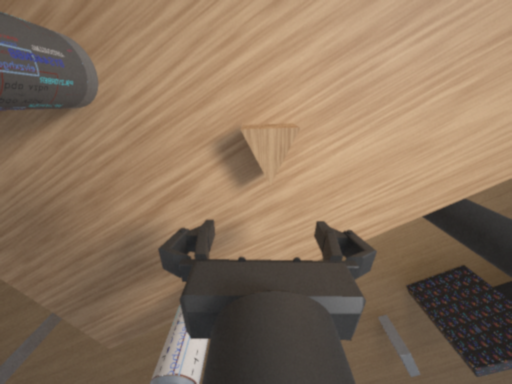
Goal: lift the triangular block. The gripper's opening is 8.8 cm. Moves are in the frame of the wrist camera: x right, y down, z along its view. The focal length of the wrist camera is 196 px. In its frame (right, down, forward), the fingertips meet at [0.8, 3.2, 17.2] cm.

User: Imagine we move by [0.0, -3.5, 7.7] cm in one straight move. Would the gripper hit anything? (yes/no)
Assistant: no
